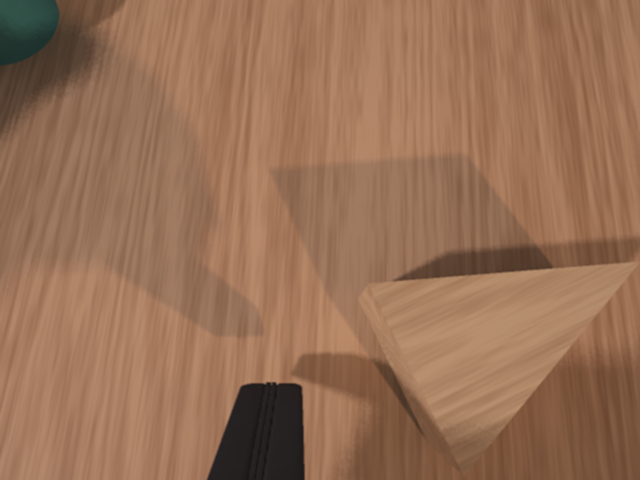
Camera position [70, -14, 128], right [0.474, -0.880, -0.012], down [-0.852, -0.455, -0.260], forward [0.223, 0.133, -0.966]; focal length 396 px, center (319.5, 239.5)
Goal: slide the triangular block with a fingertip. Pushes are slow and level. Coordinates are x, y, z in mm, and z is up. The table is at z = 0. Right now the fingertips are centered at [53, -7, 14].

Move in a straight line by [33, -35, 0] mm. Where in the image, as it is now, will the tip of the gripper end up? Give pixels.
[438, 342]

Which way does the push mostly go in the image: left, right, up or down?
right

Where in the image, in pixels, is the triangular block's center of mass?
[468, 336]

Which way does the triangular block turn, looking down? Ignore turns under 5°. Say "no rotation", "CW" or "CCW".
no rotation

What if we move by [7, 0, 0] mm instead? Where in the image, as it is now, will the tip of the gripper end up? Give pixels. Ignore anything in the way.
[285, 365]
